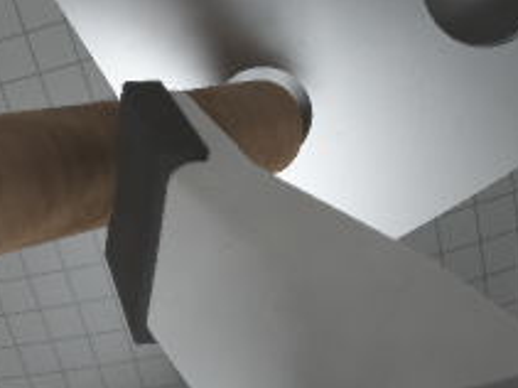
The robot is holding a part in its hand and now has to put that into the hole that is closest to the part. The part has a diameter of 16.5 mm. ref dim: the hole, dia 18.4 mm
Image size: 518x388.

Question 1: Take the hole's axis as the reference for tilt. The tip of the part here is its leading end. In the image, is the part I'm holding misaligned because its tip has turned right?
Yes
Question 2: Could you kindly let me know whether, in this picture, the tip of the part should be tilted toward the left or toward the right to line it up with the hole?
The tip should be tilted toward the left.
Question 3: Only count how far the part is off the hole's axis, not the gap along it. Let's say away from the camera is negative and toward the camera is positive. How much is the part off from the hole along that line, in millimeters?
+1 mm
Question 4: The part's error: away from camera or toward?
Toward the camera.
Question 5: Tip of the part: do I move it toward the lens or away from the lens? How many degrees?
Toward the lens, 14°
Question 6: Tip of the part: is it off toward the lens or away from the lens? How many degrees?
Away from the lens, 14°
